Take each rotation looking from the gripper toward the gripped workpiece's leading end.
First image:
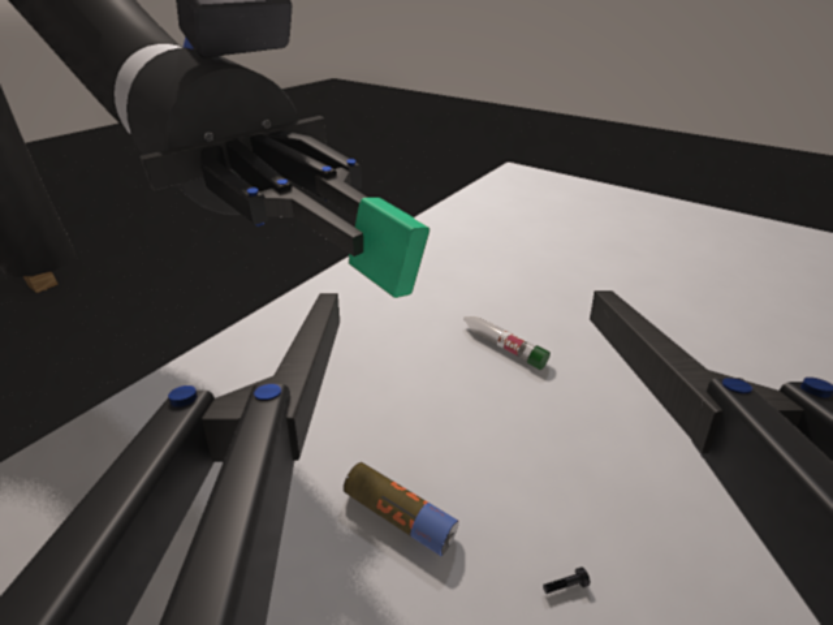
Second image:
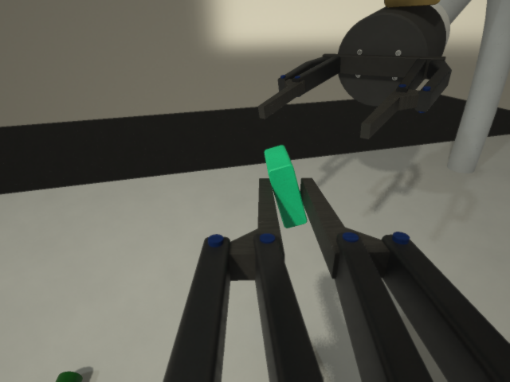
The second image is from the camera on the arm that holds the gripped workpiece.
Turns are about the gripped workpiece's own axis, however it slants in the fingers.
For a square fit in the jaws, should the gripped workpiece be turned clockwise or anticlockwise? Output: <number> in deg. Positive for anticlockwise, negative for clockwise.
-17
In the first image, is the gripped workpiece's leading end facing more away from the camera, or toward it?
Toward
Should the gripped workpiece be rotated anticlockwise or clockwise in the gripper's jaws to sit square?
Clockwise
